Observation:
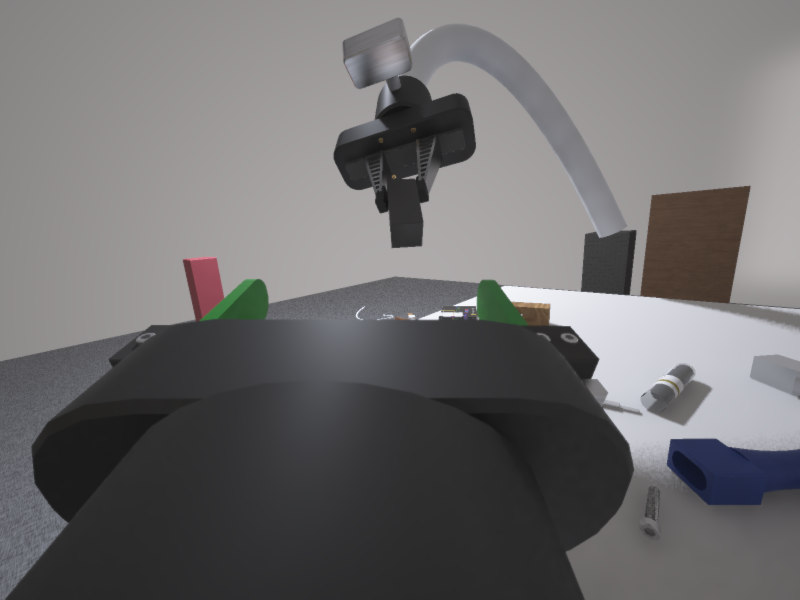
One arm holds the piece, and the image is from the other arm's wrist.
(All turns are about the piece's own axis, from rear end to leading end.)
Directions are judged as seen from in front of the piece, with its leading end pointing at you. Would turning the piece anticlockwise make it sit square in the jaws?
Yes
